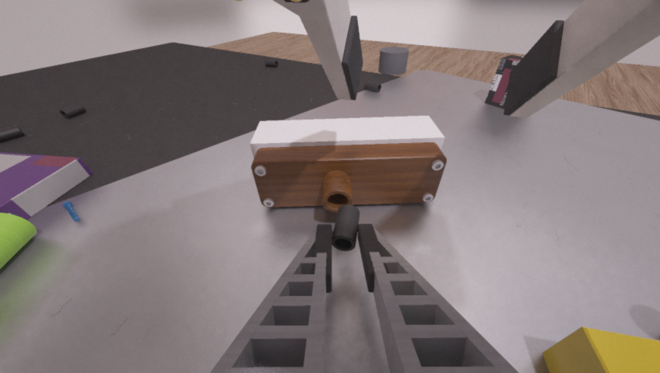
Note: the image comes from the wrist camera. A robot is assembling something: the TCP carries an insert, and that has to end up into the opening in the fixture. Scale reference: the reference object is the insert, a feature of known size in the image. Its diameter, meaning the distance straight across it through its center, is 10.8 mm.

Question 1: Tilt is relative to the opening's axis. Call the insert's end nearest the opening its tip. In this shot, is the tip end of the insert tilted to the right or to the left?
It's tilted to the right.

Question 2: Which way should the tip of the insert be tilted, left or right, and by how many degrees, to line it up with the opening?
Left, 11 degrees

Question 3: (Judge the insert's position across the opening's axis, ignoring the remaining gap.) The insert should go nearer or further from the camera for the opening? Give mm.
Further, 4 mm.

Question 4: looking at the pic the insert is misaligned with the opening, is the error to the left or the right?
to the right

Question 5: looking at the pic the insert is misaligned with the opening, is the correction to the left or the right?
to the left
